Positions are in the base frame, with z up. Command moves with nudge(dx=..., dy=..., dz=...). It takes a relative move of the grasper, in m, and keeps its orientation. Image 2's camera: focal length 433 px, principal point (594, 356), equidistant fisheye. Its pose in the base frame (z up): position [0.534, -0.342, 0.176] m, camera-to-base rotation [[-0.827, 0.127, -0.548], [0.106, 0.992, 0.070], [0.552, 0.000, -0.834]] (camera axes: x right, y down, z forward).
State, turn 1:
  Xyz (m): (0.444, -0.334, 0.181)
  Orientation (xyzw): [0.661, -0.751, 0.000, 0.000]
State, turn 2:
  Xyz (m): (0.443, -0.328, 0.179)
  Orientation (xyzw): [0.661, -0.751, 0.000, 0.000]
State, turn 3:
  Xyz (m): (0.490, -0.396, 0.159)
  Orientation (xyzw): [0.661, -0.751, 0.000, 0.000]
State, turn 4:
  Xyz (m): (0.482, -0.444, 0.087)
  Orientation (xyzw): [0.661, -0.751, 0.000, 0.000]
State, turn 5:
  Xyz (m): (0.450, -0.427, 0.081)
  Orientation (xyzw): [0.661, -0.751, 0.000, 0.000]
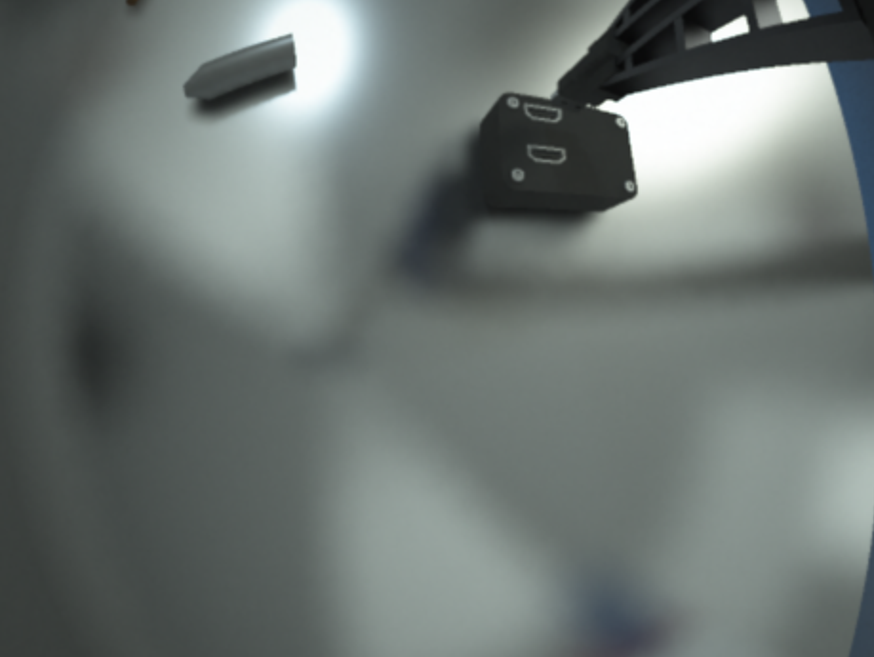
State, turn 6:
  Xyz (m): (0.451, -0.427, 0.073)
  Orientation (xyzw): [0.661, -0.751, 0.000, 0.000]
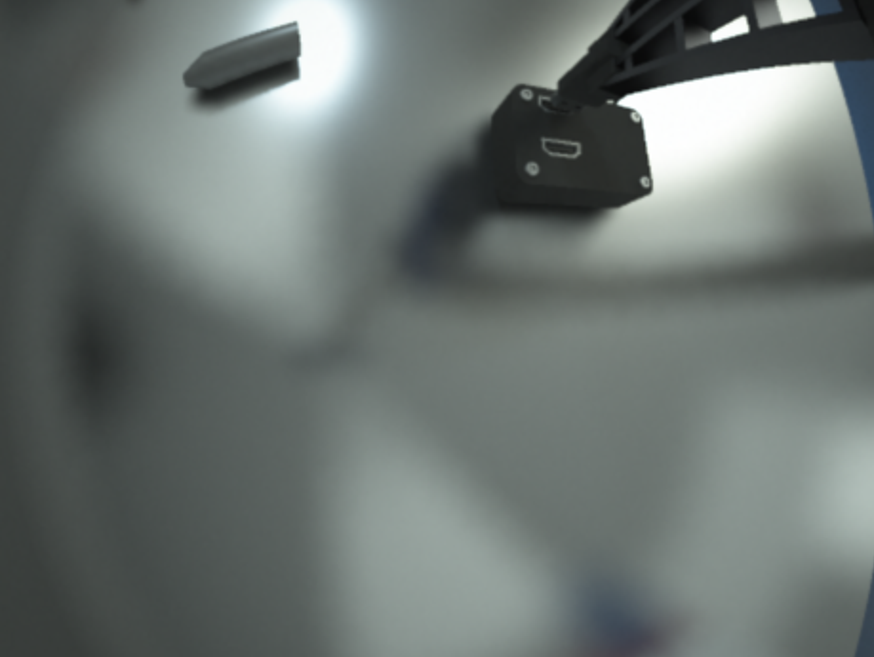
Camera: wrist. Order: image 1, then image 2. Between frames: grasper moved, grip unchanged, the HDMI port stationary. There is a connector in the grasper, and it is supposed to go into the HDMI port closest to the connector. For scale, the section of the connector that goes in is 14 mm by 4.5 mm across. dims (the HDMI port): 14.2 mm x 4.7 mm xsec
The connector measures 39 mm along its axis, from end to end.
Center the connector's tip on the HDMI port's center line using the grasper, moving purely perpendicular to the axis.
nudge(dx=0.003, dy=0.000, dz=0.000)

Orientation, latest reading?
[0.661, -0.751, 0.000, 0.000]

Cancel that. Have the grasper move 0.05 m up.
nudge(dx=0.000, dy=0.000, dz=0.050)
